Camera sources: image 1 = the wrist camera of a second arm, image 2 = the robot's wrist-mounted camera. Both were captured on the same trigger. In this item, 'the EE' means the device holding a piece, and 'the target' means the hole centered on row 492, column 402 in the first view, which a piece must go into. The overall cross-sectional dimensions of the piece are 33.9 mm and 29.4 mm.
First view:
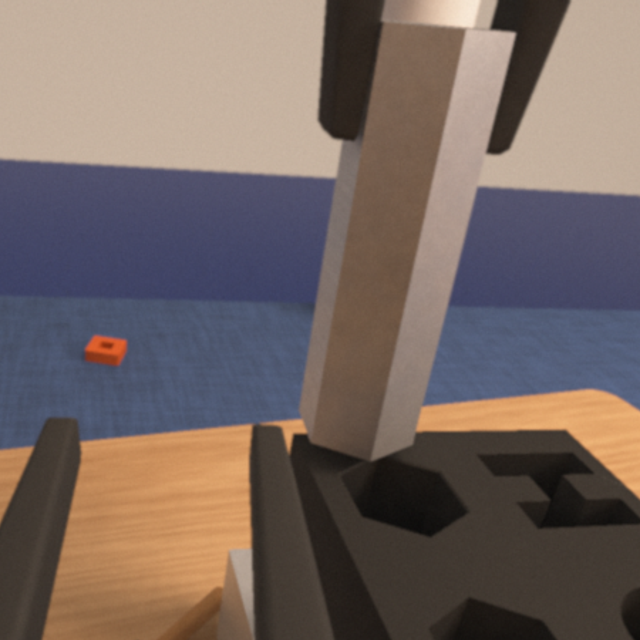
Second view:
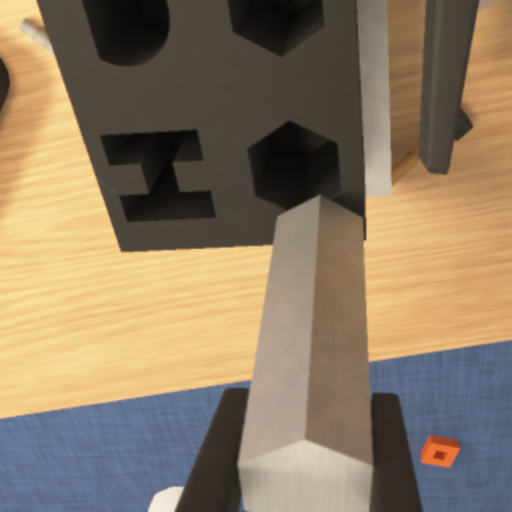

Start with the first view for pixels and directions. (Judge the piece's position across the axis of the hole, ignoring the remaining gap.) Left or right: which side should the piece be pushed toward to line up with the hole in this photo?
right

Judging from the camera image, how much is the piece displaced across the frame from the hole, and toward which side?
17 mm toward the left

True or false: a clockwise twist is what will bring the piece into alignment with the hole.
False

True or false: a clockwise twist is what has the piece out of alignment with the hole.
True

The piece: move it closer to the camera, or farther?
Closer

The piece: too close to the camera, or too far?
Too far

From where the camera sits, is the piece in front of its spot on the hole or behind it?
behind
